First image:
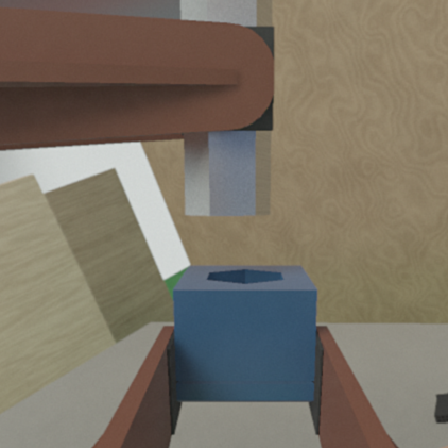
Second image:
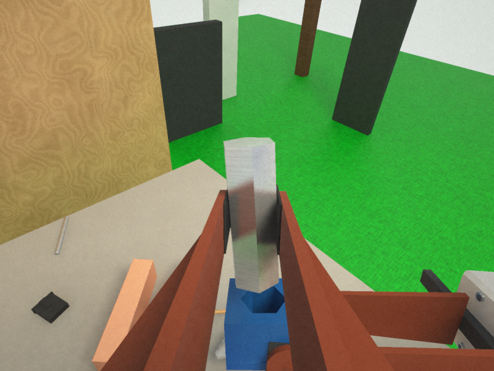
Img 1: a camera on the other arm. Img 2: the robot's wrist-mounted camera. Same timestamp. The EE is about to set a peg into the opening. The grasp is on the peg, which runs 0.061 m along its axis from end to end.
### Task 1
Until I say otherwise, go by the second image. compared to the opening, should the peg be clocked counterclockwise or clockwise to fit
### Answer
counterclockwise
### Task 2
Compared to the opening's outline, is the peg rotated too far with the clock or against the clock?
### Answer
with
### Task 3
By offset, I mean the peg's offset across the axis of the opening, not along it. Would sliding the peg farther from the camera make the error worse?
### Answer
No
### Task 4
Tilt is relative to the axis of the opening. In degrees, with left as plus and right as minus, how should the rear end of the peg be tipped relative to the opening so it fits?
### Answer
-2.3°
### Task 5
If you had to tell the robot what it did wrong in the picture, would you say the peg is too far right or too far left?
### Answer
I'd say it's too far left.
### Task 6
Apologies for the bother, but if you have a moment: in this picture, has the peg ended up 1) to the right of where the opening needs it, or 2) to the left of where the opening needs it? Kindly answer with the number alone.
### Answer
2
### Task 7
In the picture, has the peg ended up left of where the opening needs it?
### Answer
Yes
